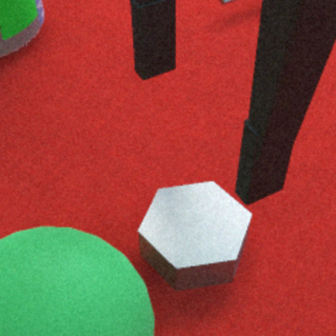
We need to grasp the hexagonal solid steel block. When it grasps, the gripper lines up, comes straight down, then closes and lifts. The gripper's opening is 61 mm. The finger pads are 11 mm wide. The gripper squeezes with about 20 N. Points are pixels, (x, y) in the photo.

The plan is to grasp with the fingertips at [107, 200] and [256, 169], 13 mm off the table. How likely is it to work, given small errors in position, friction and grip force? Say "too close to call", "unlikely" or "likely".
too close to call
